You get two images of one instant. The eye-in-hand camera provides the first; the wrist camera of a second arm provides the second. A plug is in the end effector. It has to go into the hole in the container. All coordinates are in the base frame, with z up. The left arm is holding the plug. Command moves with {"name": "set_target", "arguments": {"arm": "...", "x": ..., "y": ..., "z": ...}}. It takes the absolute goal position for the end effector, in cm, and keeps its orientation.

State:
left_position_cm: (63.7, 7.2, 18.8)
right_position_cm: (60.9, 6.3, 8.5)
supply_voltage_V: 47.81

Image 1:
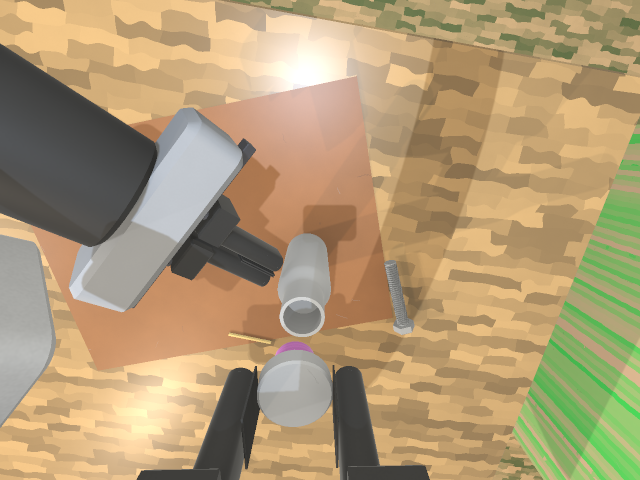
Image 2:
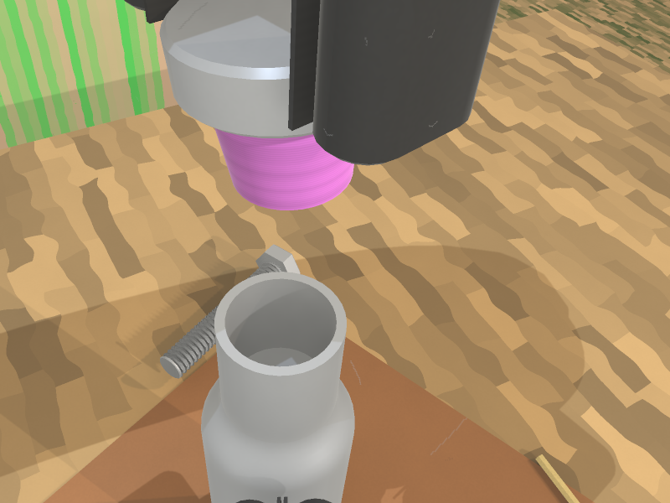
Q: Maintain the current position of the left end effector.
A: {"name": "set_target", "arguments": {"arm": "left", "x": 63.7, "y": 7.2, "z": 18.8}}

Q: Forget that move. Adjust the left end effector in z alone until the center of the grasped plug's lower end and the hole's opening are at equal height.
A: {"name": "set_target", "arguments": {"arm": "left", "x": 63.7, "y": 7.2, "z": 14.6}}

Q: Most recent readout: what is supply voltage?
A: 47.81 V
